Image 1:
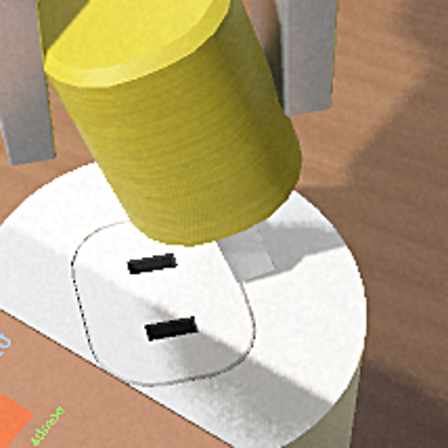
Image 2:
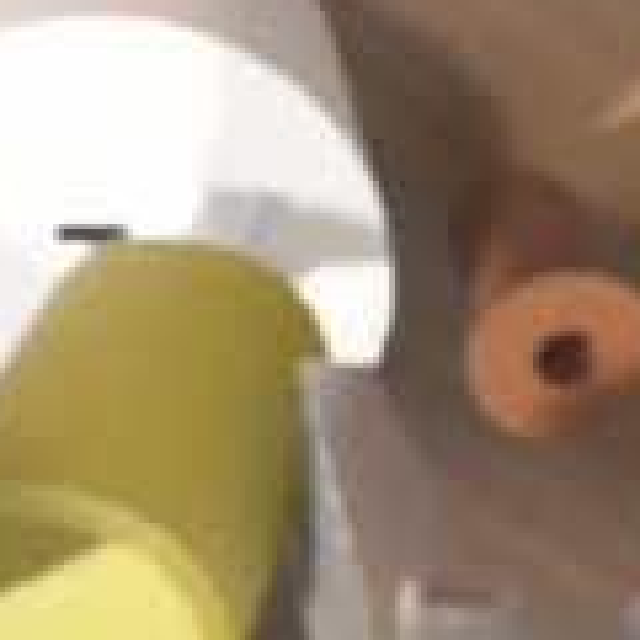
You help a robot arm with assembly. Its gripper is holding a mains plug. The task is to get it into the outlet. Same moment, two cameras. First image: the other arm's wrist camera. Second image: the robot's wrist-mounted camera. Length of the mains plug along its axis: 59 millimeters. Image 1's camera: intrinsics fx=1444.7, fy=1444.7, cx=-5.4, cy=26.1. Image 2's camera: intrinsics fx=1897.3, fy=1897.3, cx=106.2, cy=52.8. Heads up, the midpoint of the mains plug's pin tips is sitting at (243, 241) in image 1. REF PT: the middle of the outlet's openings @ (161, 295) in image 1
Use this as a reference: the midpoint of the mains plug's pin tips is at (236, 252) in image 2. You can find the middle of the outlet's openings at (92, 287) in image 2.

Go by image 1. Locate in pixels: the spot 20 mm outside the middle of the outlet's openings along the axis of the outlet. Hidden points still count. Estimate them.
(159, 212)
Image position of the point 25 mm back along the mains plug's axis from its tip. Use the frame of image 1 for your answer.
(199, 150)
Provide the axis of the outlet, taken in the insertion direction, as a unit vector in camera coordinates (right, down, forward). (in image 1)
[0.09, 0.73, 0.67]
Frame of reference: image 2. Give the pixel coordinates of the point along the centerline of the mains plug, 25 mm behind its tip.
(170, 386)
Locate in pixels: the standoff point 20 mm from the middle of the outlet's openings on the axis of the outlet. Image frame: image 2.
(90, 394)
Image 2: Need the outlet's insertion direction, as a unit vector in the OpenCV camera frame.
[0.00, -0.39, 0.92]
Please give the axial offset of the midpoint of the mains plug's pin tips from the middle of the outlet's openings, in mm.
2.4
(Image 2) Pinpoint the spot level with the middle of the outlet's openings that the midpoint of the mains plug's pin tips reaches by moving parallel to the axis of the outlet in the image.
(235, 240)
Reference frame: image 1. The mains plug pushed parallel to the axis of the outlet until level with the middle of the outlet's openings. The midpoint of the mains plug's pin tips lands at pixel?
(243, 251)
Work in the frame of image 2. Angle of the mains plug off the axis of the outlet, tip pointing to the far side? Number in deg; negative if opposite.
0.0
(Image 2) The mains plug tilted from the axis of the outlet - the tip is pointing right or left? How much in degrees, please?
17.4 degrees right
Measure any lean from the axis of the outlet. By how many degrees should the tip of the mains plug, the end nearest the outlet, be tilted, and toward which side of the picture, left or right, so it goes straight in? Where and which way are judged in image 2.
17.4° to the left
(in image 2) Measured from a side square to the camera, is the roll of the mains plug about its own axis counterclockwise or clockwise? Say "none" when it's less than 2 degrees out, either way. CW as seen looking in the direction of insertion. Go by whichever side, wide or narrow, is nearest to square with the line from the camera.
counterclockwise
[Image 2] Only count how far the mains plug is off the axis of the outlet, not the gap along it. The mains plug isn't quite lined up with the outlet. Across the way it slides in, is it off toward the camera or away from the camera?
toward
